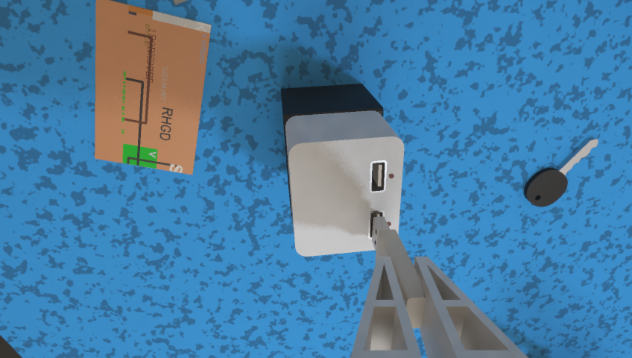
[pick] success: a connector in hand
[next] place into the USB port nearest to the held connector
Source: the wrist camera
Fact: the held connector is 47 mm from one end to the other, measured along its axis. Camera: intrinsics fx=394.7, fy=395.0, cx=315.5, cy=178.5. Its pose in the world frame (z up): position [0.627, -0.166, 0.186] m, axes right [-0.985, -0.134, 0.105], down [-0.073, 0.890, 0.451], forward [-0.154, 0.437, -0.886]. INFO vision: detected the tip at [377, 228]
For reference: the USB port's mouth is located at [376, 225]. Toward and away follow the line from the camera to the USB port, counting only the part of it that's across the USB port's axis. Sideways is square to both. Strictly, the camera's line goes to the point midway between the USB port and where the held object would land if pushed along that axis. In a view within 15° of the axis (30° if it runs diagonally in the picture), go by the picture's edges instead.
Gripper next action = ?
Turn the connector 2° counterclockwise, as seen from its rear end. Then push it straight in.
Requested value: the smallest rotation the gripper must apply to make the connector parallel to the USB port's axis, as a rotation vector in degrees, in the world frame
[0, 0, 0]
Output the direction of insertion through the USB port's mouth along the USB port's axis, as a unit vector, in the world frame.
[0.00, 0.00, -1.00]
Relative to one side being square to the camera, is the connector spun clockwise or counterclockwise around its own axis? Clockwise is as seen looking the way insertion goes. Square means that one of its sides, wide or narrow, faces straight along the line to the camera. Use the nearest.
clockwise
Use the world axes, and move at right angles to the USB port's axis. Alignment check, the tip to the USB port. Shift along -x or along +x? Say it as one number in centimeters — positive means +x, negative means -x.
0.00
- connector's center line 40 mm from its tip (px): [407, 297]
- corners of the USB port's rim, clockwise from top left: [370, 212], [382, 211], [381, 236], [369, 237]
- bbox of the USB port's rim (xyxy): [369, 211, 382, 237]
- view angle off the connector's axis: 37°
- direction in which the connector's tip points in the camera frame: [-0.11, -0.45, 0.89]
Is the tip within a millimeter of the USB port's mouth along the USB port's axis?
no
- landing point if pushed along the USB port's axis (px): [376, 225]
